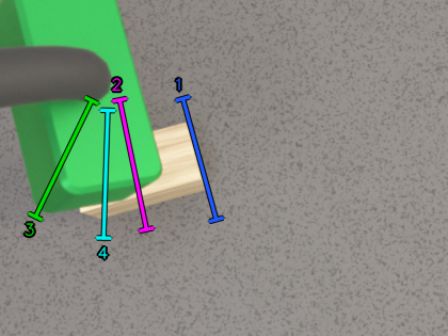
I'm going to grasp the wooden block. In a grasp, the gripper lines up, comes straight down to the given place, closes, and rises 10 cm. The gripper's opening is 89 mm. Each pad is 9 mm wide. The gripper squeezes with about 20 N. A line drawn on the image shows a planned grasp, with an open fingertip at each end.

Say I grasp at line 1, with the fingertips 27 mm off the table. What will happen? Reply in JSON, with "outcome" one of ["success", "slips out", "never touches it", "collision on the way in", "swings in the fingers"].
{"outcome": "success"}
